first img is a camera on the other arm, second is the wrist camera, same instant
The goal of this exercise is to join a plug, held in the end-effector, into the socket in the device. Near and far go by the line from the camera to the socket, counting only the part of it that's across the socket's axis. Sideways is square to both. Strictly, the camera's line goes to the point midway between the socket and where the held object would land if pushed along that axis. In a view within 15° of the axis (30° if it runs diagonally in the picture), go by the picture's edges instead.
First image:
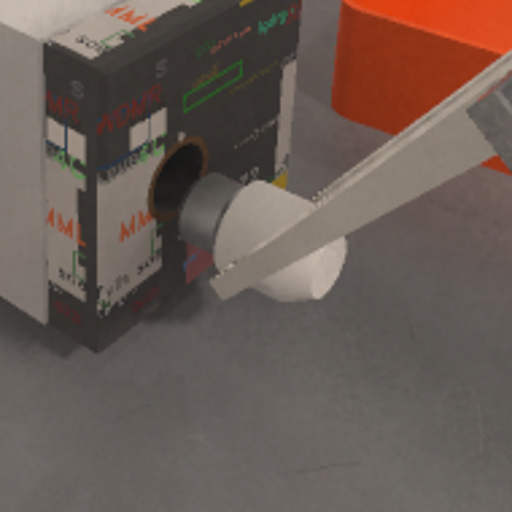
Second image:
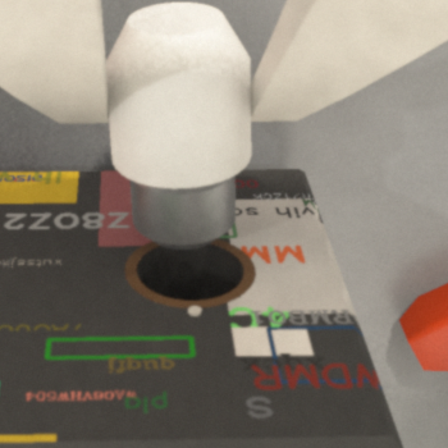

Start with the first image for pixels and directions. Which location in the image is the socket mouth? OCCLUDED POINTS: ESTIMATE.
x=178, y=178
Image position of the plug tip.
x=193, y=203
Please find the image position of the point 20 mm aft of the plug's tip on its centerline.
x=265, y=237
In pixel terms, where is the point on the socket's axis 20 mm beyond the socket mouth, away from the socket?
x=247, y=214
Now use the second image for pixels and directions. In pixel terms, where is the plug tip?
x=184, y=230
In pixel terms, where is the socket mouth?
x=190, y=269
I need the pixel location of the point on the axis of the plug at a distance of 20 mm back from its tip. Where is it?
x=179, y=119
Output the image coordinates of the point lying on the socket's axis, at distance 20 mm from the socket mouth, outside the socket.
x=192, y=158
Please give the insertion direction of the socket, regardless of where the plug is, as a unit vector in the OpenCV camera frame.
[0.00, 0.92, 0.40]
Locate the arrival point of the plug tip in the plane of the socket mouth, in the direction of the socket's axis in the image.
x=184, y=251
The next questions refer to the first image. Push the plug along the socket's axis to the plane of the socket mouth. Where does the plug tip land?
x=179, y=195
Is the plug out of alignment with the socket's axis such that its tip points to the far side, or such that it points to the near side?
near side
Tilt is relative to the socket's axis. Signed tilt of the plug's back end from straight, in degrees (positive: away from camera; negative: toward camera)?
+2°
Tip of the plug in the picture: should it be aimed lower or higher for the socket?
higher
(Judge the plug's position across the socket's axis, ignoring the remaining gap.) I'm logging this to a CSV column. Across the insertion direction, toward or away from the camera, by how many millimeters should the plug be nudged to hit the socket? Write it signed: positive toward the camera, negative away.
4.2
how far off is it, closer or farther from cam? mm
farther, 4.2 mm
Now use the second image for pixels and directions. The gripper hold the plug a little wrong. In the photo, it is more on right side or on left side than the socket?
Left side
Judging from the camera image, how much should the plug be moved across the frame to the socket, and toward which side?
1.0 mm toward the right
